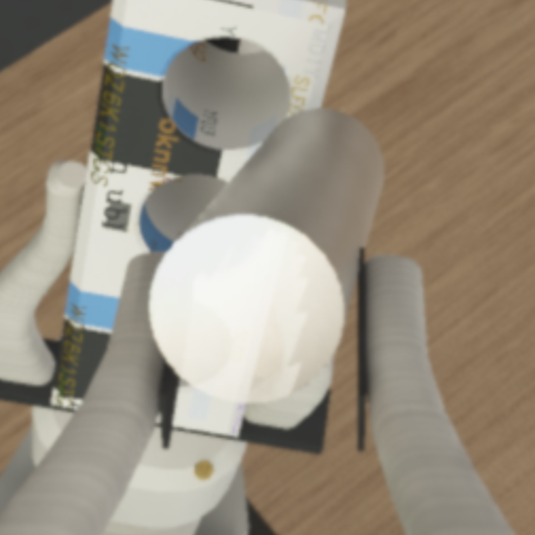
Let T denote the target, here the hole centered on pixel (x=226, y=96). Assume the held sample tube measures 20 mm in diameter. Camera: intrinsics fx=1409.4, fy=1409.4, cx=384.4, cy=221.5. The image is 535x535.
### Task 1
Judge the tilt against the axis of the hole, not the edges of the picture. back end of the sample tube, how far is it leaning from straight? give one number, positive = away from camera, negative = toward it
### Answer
-21°
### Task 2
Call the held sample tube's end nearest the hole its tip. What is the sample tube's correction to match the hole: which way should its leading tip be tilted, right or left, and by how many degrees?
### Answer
Left, 6 degrees
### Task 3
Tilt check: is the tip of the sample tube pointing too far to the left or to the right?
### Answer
right
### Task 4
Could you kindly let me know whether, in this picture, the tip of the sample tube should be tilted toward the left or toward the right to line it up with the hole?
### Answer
The tip should be tilted toward the left.
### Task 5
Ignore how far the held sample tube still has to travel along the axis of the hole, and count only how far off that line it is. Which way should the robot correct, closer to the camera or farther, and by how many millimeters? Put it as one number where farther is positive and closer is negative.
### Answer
-3.6 mm
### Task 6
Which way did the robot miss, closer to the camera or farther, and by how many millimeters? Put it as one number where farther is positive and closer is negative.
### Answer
+3.6 mm
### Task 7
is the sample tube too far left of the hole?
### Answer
no
